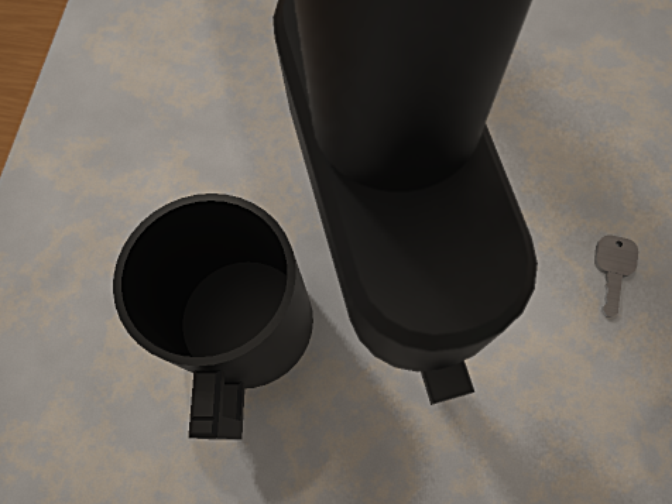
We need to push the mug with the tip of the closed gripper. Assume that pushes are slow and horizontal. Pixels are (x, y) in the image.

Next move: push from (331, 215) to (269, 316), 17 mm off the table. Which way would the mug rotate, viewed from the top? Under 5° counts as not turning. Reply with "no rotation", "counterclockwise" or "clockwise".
clockwise
